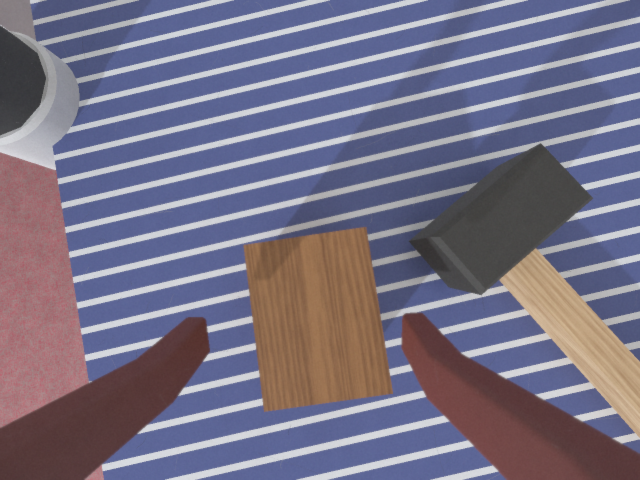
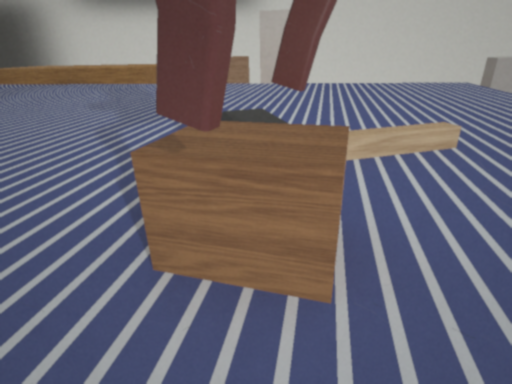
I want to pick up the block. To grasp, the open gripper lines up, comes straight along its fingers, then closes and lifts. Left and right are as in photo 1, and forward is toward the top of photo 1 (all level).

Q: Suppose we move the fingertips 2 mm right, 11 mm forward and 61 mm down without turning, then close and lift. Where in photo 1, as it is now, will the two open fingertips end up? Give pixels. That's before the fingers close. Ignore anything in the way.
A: [254, 291] and [377, 288]

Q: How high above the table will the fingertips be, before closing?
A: 16 mm

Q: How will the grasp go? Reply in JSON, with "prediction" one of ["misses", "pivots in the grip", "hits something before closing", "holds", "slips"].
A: {"prediction": "holds"}

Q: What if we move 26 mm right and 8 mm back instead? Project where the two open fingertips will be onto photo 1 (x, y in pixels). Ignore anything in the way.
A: [266, 355] and [463, 352]

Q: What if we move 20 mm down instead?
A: [226, 323] and [389, 320]

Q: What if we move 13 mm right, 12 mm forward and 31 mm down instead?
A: [258, 296] and [407, 293]

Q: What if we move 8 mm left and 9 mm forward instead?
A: [190, 314] and [382, 310]
